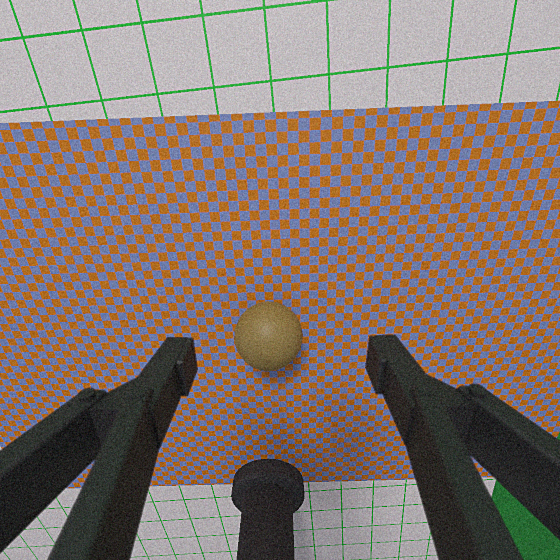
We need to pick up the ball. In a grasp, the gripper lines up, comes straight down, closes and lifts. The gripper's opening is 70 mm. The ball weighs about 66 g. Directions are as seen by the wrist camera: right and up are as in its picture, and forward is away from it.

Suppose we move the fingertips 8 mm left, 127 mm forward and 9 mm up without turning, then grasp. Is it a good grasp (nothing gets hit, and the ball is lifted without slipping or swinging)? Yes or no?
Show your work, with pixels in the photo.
Open fingertips: [228, 305] and [313, 304]
Their height above the table: 32 mm
Way in: clear.
The fingers overlap it by 17 mm from their tips.
They only catch its edge, so the first finger pushes it aside.
Answer: No

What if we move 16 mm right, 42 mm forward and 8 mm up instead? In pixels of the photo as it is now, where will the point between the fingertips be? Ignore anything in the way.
[309, 318]

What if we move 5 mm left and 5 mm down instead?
[268, 363]

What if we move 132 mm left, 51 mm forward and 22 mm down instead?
[52, 370]

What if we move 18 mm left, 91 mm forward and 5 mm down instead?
[255, 329]

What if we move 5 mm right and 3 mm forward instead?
[293, 350]

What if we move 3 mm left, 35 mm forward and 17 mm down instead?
[276, 369]

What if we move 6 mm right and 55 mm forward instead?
[290, 330]

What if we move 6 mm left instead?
[267, 352]
